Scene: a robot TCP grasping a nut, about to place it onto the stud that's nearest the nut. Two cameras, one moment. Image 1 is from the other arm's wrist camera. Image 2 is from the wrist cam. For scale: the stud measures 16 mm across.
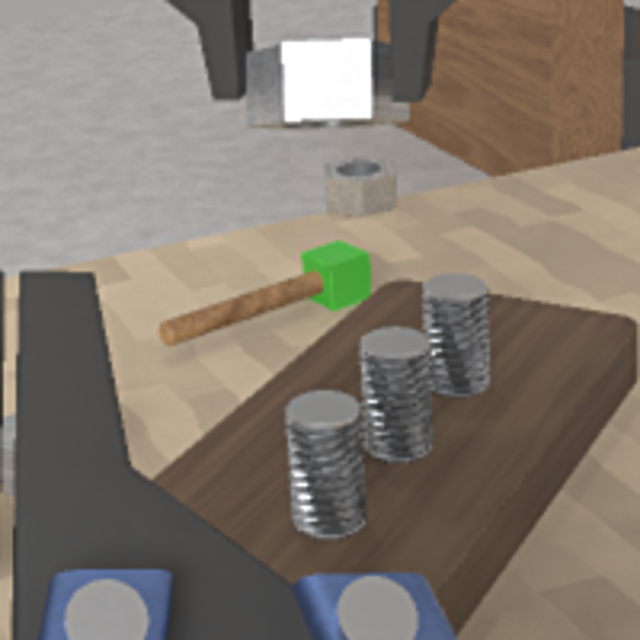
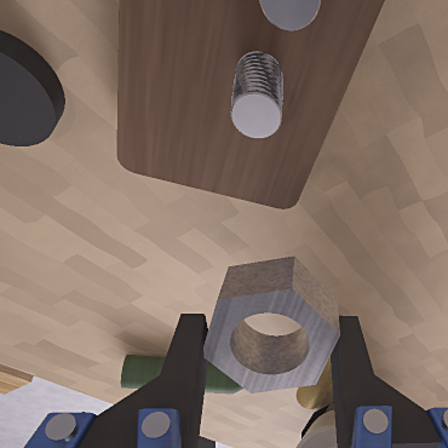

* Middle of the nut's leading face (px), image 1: [327, 124]
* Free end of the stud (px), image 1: [322, 407]
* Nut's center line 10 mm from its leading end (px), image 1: [325, 69]
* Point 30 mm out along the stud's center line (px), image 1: [314, 272]
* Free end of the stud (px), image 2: [256, 117]
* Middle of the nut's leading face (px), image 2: [274, 308]
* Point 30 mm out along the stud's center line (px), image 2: [251, 180]
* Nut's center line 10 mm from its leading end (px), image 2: [271, 334]
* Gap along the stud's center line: 0.064 m
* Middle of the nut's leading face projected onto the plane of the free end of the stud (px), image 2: [277, 146]
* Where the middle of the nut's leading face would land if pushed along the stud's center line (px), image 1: [344, 433]
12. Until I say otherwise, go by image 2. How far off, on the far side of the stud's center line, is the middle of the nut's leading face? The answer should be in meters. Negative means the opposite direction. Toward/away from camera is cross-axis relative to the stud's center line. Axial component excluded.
0.010
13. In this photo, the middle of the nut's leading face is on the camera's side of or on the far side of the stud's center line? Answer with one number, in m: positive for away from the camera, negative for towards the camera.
0.010
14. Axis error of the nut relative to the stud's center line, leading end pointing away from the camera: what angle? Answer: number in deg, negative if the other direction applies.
20
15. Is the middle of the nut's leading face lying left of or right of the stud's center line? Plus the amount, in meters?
0.007 m right
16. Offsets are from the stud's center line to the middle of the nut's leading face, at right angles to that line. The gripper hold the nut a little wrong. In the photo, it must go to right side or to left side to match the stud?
Left side
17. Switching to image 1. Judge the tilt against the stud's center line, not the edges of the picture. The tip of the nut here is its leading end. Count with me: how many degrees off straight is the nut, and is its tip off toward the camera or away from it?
21 degrees, toward the camera.
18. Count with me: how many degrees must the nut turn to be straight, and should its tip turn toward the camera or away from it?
21 degrees, away from the camera.
